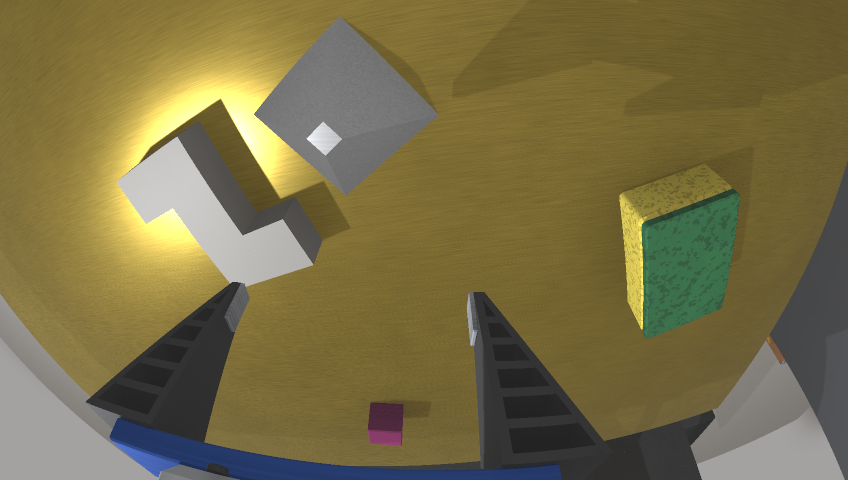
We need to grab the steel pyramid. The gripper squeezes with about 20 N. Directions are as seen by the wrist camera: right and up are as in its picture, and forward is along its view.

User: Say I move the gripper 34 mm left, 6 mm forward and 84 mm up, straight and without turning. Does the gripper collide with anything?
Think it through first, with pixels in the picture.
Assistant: Path of the gripper's tip: [352, 296] to [266, 47]
Height above the table: 81 mm to 27 mm
Nothing is in the way.
Answer: No

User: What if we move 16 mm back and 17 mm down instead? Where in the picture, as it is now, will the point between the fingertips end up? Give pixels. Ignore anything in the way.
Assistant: [343, 369]

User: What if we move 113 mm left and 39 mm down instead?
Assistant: [95, 374]
